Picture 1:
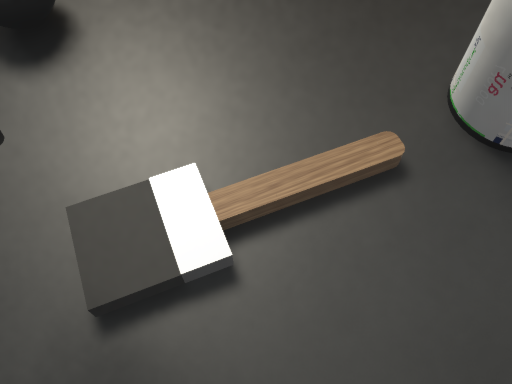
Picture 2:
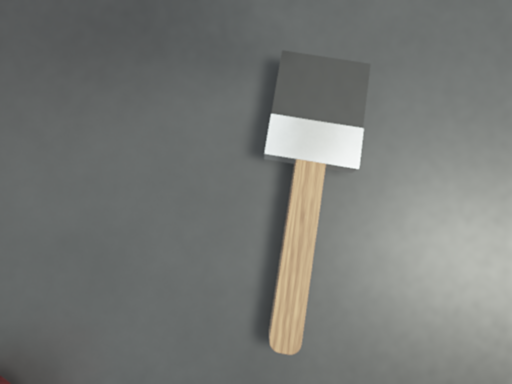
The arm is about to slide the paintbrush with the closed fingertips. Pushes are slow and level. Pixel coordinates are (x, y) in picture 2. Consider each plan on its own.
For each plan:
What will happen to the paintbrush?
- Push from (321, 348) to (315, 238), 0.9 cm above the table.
It slides along with almost no turn.
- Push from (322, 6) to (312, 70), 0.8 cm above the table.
It slides along with almost no turn.
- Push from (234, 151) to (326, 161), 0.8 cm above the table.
It slides along with almost no turn.
